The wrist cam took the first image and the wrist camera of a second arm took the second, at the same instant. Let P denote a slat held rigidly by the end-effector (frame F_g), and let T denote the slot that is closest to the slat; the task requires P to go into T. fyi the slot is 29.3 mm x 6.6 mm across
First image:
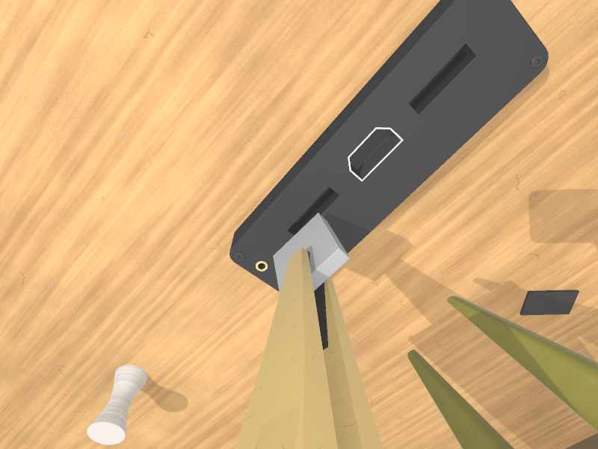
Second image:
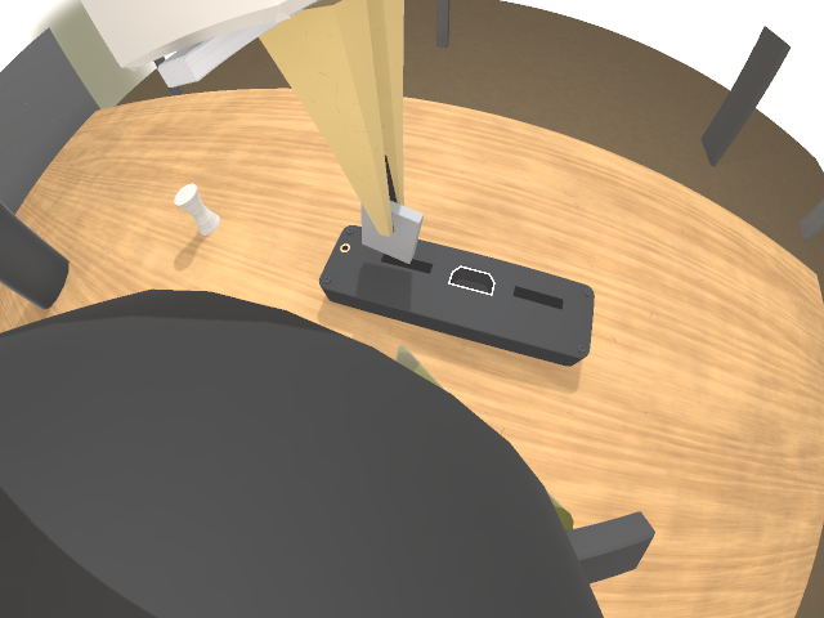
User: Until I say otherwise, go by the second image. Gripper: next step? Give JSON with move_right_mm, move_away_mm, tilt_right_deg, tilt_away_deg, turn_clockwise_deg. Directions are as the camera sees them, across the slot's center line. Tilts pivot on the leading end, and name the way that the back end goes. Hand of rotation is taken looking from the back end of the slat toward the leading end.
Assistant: {"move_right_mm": 9.3, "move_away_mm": -4.1, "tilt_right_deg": -8, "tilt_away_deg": 4, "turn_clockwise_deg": -6}
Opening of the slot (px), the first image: [312, 213]
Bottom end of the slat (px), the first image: [299, 238]
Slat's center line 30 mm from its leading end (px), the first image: [311, 269]
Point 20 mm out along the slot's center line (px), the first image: [316, 234]
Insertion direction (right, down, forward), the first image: [-0.04, -0.46, 0.88]
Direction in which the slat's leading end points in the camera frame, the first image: [-0.14, -0.35, 0.93]
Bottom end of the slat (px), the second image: [387, 249]
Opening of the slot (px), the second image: [406, 262]
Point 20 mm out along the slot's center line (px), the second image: [404, 242]
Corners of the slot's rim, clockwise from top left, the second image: [384, 252], [433, 264], [430, 273], [380, 261]
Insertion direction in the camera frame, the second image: [0.04, 0.40, 0.92]
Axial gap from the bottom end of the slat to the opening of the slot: 9.5 mm
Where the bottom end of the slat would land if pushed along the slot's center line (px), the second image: [389, 259]
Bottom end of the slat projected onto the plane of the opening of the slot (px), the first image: [299, 228]
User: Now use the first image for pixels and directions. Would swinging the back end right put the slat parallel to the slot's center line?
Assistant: No
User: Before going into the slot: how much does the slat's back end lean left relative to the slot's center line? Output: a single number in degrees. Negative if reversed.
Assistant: -7
